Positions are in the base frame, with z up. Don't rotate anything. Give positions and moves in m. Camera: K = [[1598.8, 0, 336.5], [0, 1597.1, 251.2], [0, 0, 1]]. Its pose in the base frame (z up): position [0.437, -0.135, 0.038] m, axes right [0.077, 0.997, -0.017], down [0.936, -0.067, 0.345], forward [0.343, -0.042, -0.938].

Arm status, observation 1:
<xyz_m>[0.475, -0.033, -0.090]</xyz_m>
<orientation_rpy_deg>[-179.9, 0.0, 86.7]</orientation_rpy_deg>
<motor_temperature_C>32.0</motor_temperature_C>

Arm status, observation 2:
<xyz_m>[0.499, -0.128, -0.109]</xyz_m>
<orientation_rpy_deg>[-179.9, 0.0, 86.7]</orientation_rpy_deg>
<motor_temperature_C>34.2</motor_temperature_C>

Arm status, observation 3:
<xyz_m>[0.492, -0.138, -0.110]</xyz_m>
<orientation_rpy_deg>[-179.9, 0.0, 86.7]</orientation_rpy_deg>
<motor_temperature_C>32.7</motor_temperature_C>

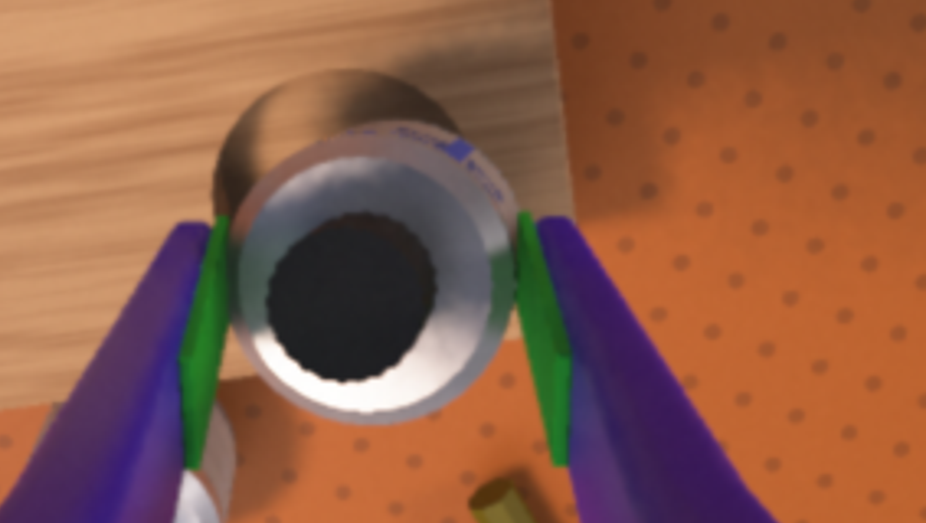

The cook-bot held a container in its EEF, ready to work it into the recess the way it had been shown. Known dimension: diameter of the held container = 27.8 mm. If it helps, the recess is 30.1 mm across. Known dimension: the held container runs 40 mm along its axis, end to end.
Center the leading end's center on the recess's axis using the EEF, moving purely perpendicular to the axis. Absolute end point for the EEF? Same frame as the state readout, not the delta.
[0.488, -0.144, -0.110]

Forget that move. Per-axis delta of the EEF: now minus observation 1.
[0.017, -0.105, -0.020]
